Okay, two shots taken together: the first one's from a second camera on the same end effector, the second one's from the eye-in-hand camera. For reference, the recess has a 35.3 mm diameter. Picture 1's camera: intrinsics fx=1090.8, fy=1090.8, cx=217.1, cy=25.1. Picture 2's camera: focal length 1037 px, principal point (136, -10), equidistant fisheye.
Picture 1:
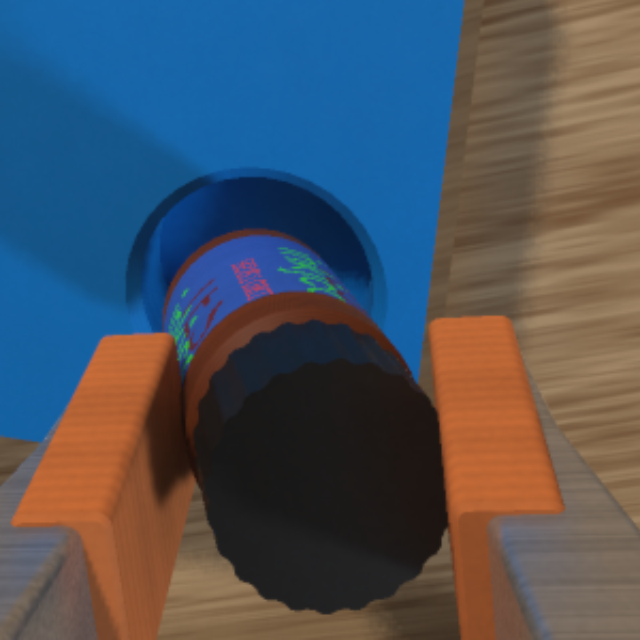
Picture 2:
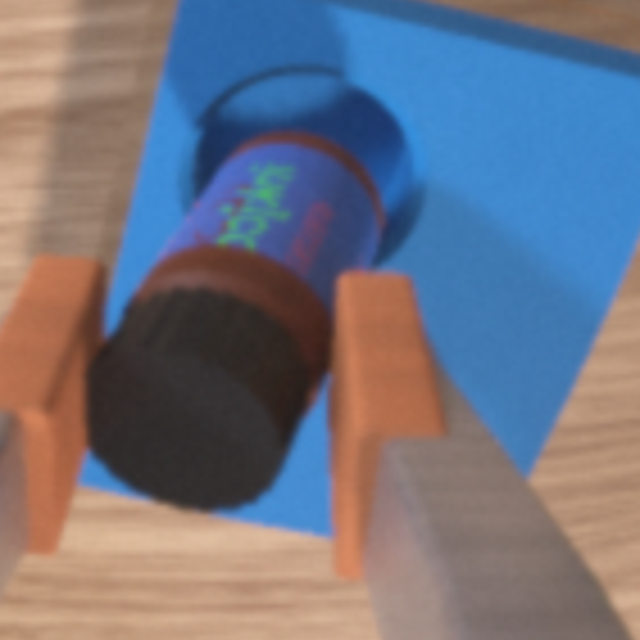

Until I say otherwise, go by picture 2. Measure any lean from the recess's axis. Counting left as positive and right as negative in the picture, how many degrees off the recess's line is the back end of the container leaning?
15°

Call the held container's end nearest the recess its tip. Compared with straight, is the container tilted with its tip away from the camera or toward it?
It's tilted with its tip toward the camera.

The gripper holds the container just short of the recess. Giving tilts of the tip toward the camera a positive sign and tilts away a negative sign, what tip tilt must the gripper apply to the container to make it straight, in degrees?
-4°
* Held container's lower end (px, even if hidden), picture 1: (251, 314)
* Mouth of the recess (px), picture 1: (254, 294)
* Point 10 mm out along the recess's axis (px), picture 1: (246, 323)
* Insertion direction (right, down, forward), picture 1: [0.13, -0.15, 0.98]
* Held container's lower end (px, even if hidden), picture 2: (301, 203)
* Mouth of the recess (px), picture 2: (302, 183)
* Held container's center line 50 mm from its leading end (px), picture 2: (186, 415)
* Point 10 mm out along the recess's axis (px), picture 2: (304, 211)
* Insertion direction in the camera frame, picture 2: [0.13, -0.23, 0.96]
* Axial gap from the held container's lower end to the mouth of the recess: 7.2 mm
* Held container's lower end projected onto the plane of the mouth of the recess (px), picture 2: (300, 183)
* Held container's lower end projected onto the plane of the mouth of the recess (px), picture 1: (256, 294)
